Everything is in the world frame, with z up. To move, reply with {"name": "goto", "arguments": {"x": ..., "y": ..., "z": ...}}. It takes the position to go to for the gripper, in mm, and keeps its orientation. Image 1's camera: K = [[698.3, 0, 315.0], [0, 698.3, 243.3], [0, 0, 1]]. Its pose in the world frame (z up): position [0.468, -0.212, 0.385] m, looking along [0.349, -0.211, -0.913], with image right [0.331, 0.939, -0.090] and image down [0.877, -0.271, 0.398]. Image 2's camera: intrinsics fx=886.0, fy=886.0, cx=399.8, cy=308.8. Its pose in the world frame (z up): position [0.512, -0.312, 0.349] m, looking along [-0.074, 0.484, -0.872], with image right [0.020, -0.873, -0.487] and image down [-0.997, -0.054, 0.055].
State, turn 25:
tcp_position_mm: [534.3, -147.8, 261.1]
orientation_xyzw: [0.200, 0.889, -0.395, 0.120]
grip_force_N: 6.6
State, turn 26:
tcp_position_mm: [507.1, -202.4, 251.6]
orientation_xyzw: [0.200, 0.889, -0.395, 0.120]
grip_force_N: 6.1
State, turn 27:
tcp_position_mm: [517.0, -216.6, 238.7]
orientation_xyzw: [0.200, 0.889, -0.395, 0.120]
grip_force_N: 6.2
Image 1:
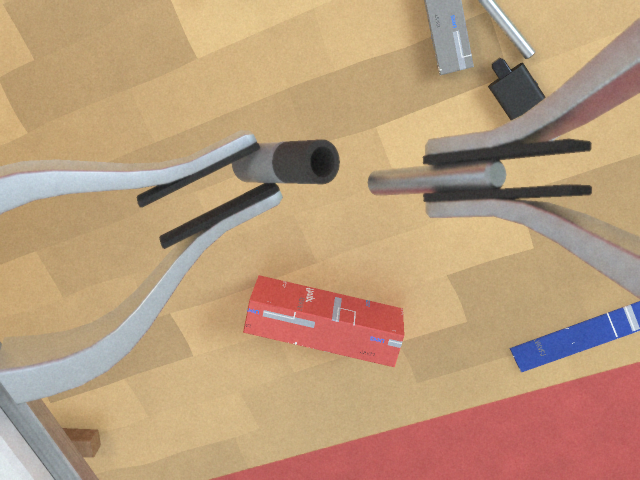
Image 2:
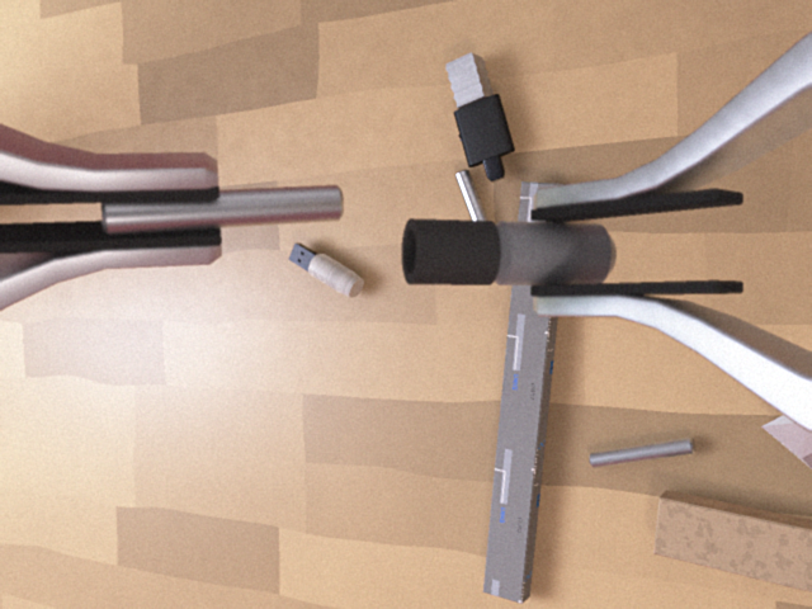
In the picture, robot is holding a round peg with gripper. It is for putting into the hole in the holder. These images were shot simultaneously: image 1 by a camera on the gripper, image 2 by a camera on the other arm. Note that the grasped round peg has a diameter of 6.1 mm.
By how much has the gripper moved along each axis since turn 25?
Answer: [-17.3, -68.8, -22.4]

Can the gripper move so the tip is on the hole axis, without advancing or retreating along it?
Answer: {"name": "goto", "arguments": {"x": 509.1, "y": -220.1, "z": 242.3}}

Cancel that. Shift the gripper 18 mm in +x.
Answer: {"name": "goto", "arguments": {"x": 535.0, "y": -216.6, "z": 238.7}}
